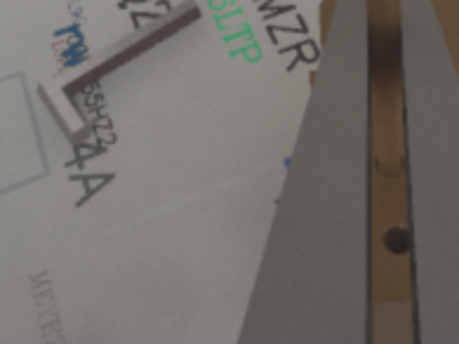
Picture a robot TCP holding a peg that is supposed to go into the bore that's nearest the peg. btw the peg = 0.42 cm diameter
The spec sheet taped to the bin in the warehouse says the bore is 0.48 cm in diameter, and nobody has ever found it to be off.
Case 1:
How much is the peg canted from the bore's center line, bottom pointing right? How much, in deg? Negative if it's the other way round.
0
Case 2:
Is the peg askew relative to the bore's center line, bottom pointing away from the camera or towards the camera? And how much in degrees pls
Away, 10°
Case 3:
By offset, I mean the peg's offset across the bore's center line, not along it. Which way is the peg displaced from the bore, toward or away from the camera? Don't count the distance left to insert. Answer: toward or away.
away
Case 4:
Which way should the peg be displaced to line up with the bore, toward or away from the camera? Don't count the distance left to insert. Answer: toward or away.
toward
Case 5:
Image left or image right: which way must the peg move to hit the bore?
Image right
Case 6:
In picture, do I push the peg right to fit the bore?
Yes
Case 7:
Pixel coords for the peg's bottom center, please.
[387, 150]
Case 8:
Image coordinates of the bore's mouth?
[397, 239]
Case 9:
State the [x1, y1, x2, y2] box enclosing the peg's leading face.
[374, 137, 401, 163]
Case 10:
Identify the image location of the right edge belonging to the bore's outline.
[412, 239]
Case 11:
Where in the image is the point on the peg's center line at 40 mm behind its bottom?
[384, 40]
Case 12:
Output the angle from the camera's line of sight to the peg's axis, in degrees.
20°
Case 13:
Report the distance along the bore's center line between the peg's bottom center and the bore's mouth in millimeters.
24.4 mm
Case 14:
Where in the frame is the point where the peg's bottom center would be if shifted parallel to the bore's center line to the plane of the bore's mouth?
[389, 224]
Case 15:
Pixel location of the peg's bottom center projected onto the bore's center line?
[396, 165]
